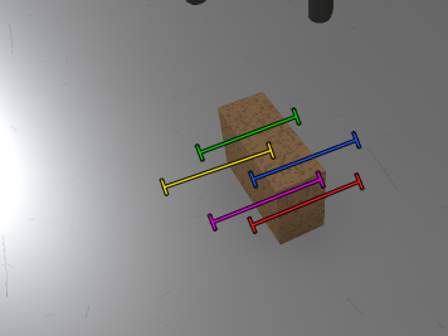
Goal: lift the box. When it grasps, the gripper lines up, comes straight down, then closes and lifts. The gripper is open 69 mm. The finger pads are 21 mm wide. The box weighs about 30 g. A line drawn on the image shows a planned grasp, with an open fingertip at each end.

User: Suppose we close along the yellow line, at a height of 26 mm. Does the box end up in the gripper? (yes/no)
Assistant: no
